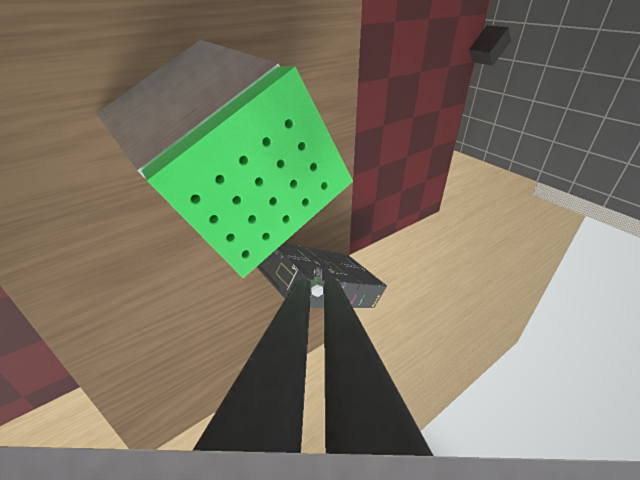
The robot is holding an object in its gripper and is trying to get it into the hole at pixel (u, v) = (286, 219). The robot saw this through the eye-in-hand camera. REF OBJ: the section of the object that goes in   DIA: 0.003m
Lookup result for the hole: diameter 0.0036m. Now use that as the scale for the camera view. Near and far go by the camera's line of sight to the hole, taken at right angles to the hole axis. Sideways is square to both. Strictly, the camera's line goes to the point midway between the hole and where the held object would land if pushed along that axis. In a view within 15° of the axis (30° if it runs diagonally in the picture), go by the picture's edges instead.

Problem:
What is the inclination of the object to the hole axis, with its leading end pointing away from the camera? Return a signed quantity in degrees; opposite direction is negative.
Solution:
28
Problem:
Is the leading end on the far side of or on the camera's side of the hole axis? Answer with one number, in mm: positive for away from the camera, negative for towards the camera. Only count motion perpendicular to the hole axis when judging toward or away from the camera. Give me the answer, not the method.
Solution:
10.2
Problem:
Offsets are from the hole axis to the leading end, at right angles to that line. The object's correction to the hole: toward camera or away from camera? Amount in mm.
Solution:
Toward camera, 10.2 mm.
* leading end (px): (317, 270)
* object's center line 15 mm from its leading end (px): (317, 287)
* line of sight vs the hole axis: 34 deg
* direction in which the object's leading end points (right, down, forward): [0.00, -0.32, 0.95]
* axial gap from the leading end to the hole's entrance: 25.8 mm
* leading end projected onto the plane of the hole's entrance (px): (288, 245)
